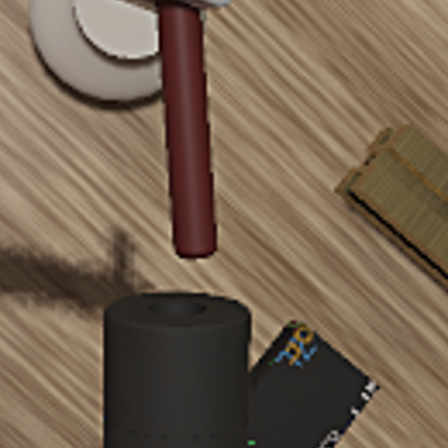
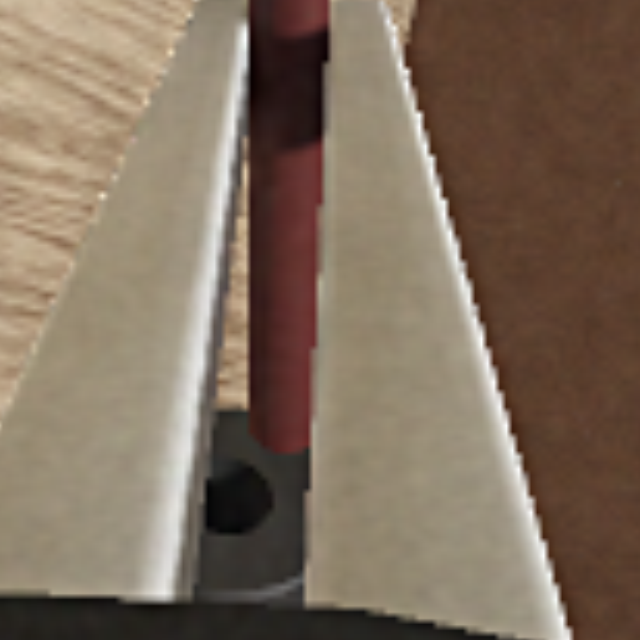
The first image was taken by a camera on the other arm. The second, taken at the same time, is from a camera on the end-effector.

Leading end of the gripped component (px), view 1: [196, 257]
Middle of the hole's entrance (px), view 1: [177, 308]
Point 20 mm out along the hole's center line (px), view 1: [179, 135]
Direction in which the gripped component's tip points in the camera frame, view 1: [0.08, 0.99, 0.12]
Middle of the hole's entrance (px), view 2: [225, 495]
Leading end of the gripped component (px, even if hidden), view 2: [284, 431]
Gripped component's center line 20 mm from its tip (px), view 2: [287, 214]
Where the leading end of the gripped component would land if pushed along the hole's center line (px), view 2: [272, 499]
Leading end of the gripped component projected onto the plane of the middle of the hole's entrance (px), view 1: [195, 314]

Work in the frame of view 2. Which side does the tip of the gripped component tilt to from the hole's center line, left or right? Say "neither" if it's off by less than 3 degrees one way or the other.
Right

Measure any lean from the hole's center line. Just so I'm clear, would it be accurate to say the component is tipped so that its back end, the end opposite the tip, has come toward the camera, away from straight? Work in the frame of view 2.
Yes

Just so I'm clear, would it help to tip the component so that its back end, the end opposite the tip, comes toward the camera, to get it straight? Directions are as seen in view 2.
No

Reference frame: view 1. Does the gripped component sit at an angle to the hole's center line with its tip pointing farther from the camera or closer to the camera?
Closer

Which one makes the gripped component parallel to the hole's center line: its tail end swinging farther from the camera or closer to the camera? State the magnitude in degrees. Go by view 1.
4.7 degrees closer
